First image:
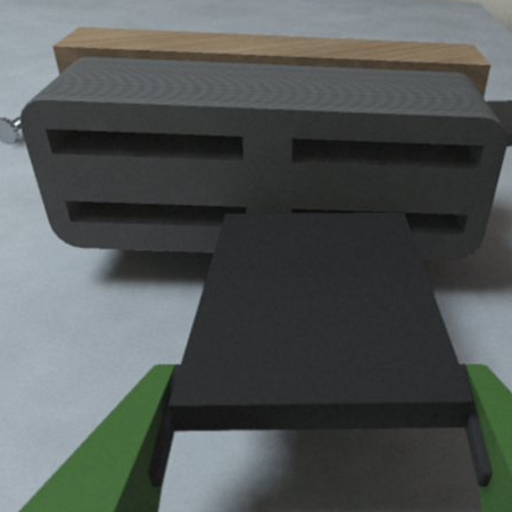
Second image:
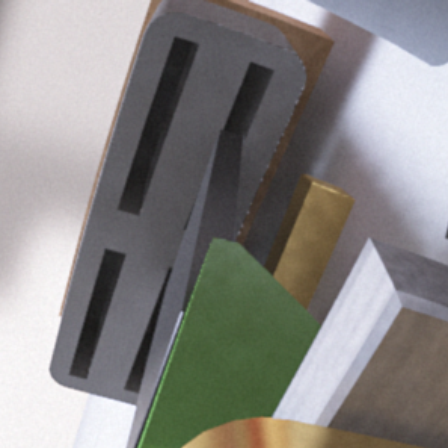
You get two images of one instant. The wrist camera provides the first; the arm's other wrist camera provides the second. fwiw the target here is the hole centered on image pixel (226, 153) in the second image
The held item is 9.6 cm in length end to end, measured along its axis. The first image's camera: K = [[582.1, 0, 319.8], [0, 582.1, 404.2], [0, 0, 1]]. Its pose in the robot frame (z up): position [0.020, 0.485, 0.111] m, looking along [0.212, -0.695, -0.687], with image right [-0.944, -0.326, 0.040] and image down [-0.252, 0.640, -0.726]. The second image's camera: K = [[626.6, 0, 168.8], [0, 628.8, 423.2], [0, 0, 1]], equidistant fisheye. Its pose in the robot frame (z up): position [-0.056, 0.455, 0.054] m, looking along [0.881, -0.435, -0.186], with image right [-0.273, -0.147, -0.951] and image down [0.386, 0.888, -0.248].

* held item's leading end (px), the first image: [315, 223]
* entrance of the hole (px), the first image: [379, 222]
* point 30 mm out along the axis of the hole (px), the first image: [387, 271]
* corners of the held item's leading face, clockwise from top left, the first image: [225, 213], [404, 212], [402, 232], [227, 234]
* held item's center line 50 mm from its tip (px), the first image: [317, 299]
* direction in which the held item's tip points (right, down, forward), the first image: [-0.02, -0.62, 0.78]
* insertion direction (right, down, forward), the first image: [-0.01, -0.69, 0.73]
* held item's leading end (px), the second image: [202, 216]
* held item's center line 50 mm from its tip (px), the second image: [183, 304]
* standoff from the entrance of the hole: 2.8 mm
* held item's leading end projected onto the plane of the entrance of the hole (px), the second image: [202, 212]
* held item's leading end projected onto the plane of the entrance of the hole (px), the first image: [315, 219]
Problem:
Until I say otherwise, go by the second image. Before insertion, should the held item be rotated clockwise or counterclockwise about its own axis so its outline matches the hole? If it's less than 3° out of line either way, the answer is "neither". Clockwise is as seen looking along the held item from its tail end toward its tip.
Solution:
neither
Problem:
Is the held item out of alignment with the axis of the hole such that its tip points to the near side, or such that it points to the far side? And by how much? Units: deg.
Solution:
far side, 2°
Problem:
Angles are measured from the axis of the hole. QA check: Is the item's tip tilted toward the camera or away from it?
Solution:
The tip is tilted 2° away from the camera.
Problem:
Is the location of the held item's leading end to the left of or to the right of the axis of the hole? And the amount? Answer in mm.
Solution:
left, 7.7 mm
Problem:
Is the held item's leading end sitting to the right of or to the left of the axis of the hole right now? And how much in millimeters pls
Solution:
left, 7.7 mm
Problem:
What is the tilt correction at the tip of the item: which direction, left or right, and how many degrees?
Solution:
Left, 5°
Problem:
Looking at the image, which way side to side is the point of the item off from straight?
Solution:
Right
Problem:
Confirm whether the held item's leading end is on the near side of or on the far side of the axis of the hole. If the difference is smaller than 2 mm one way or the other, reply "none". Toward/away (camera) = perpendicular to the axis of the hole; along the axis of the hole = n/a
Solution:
far side
